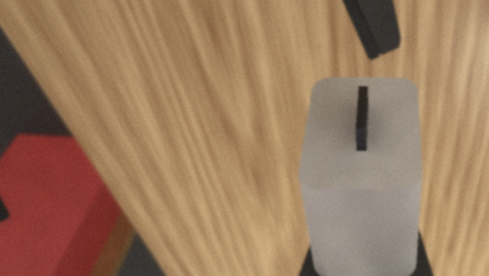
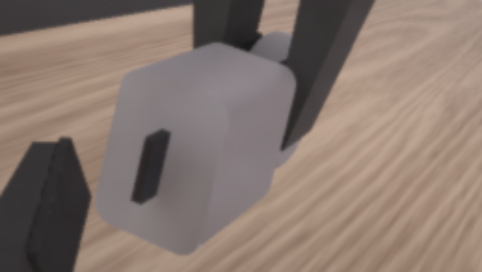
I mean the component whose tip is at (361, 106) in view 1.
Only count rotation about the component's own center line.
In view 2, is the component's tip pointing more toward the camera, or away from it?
Toward

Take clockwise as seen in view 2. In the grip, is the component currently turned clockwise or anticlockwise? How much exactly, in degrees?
0 degrees

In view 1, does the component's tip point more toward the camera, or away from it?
Toward
